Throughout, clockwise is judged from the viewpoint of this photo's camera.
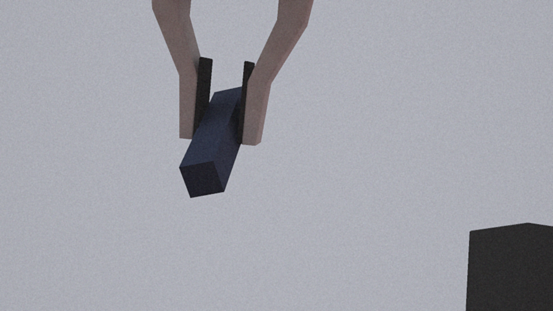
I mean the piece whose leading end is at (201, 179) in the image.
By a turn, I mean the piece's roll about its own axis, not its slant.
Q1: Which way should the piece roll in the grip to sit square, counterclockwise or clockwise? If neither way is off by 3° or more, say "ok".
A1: clockwise
